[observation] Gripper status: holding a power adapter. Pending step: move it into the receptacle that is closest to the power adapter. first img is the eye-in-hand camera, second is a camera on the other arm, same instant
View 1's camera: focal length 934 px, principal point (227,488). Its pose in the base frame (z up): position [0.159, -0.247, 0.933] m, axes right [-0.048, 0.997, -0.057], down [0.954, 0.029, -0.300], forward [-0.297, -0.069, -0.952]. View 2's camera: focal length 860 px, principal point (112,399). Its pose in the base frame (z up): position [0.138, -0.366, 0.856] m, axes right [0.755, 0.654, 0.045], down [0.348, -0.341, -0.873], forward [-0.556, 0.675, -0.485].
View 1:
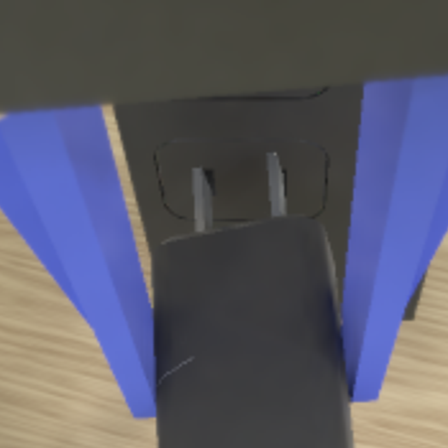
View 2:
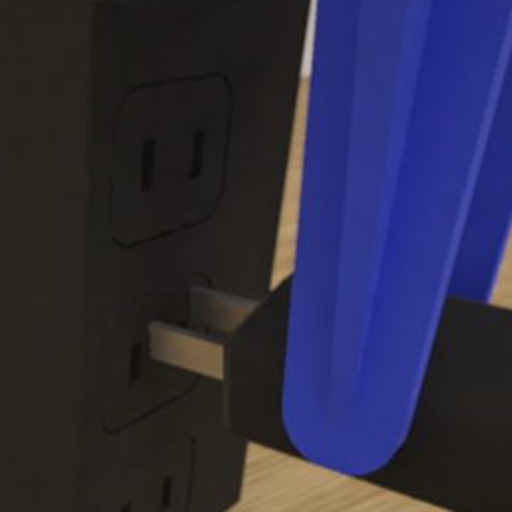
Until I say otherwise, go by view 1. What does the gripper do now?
Tilt the power adapter's tail end 6° to the left, pivoting on its tip. Roll it 11° clockwise, as seen from its tail end. Move the power adapter 0.9 mm to the right and 6.9 mm away from the viewer. Then slide it straight in.
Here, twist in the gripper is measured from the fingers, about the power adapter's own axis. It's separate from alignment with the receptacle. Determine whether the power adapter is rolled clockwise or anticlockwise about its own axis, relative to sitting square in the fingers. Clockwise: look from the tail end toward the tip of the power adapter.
anticlockwise
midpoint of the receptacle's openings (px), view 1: (242,183)
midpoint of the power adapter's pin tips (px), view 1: (237,170)
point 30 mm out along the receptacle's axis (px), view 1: (234,335)
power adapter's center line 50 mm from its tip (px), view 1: (257,442)
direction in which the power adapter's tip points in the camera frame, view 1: [-0.06, -0.94, 0.33]
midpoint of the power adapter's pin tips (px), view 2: (171,320)
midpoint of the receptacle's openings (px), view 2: (158,352)
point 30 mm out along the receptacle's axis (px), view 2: (311,413)
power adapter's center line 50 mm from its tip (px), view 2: (479,407)
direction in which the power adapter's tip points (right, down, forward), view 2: [-0.82, -0.29, 0.49]
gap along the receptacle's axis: 2.4 mm
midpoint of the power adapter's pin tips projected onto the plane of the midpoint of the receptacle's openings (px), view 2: (159,316)
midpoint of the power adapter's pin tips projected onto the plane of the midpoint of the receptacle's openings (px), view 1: (238,158)
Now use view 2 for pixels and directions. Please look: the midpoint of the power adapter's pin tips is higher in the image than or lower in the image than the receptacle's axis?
higher
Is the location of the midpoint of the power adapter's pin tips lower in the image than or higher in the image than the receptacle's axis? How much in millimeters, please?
higher, 5.8 mm
